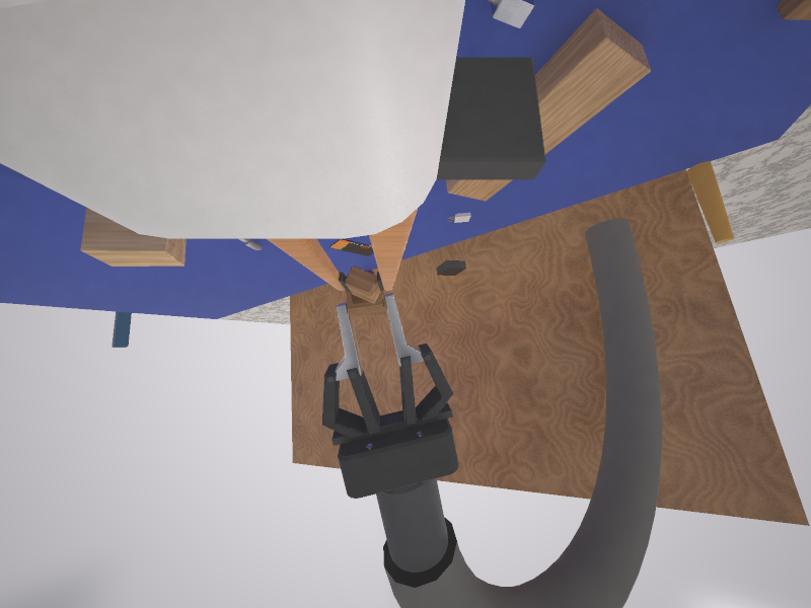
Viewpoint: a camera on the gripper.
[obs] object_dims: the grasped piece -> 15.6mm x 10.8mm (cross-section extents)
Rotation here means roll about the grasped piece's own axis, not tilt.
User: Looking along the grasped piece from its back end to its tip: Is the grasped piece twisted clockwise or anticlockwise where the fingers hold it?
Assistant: clockwise
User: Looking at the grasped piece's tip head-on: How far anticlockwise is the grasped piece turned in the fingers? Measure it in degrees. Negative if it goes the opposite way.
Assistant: 24.4
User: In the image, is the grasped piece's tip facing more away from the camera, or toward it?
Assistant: away
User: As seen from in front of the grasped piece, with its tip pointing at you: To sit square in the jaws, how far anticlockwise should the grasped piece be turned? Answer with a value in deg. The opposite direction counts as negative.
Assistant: -24.4
